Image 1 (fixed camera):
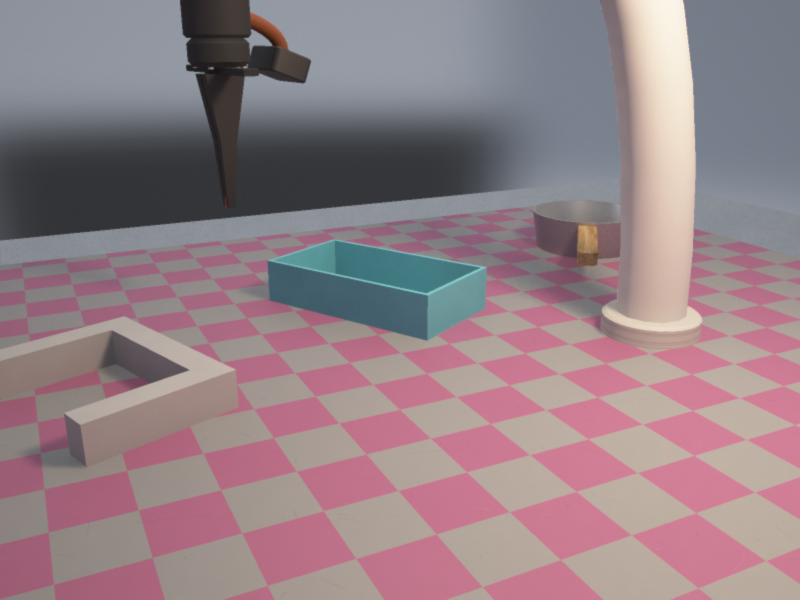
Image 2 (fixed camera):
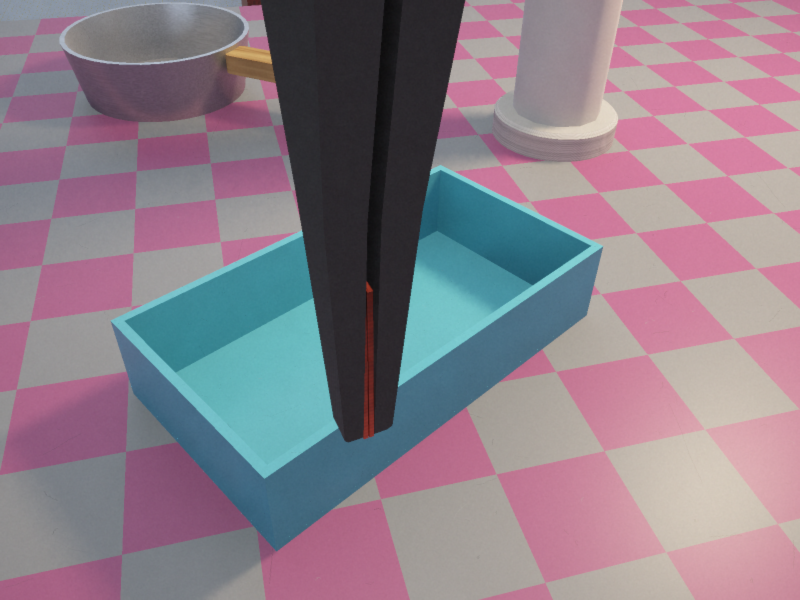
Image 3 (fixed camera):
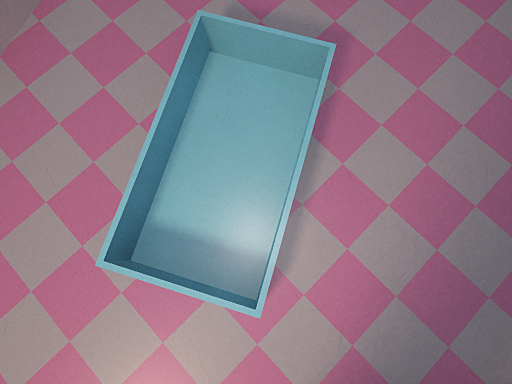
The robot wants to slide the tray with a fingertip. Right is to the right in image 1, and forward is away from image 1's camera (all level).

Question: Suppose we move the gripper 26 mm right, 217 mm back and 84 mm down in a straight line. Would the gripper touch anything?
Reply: Yes
